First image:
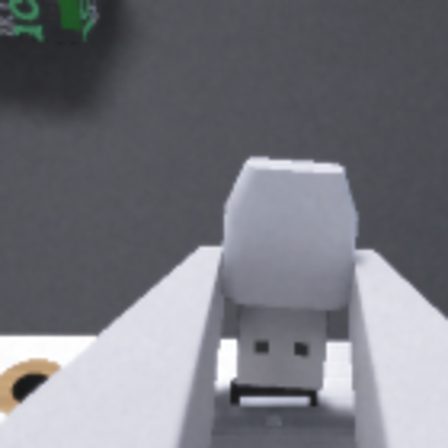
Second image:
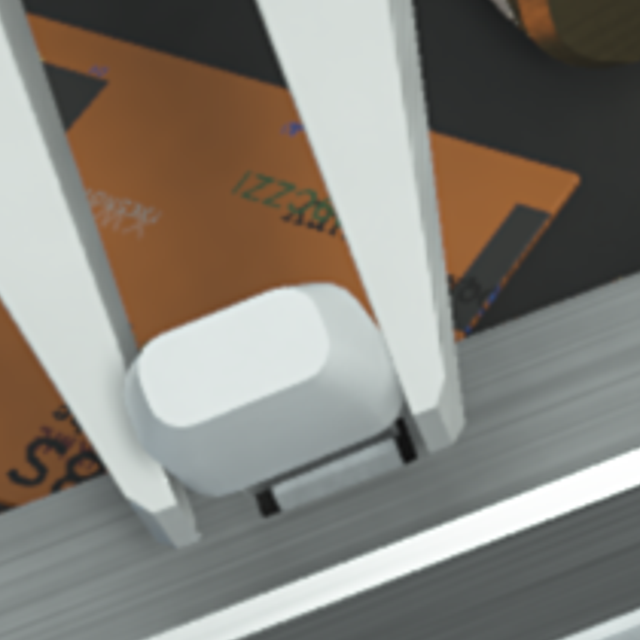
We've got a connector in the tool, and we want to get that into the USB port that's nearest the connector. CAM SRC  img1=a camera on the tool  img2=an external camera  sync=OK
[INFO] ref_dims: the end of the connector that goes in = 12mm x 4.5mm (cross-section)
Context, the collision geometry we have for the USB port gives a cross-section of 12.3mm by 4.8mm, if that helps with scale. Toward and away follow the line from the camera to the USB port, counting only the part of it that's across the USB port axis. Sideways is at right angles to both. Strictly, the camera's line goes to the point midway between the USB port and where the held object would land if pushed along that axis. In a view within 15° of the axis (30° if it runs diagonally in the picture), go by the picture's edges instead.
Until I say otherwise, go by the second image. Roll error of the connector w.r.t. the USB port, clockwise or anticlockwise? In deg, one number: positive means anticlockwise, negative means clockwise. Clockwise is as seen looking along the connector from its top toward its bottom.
0

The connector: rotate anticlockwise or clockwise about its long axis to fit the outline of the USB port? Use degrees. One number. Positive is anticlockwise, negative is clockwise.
0

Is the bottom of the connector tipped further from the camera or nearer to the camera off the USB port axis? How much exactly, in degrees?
Further, 29°

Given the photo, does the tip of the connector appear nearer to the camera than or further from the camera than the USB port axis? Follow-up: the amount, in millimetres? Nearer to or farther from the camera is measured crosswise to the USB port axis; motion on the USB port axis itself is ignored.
Further, 0.7 mm

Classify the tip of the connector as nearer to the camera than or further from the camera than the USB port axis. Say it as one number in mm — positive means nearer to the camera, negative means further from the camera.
-0.7

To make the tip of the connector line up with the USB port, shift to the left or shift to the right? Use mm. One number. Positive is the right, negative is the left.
0.5
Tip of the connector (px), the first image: (278, 382)
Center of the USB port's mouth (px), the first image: (274, 392)
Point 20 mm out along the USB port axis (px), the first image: (275, 292)
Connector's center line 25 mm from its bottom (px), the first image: (292, 203)
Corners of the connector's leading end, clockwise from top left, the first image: (235, 373), (321, 379), (323, 391), (234, 385)
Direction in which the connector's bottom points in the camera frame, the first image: [-0.08, 0.96, 0.28]
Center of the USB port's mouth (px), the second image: (333, 467)
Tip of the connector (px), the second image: (313, 439)
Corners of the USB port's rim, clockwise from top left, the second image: (248, 474), (403, 415), (419, 459), (262, 519)
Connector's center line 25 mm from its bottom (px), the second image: (248, 371)
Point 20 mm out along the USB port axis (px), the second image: (256, 291)
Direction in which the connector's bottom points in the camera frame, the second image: [-0.02, 0.22, 0.97]
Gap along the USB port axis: 2.9 mm
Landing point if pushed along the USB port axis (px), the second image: (324, 463)
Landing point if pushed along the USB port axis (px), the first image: (278, 395)

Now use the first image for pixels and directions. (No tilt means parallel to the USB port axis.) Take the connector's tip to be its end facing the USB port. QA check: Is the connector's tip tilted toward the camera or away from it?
The tip is tilted 30° toward the camera.

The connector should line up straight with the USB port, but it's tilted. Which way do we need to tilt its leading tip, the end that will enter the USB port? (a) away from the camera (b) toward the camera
a
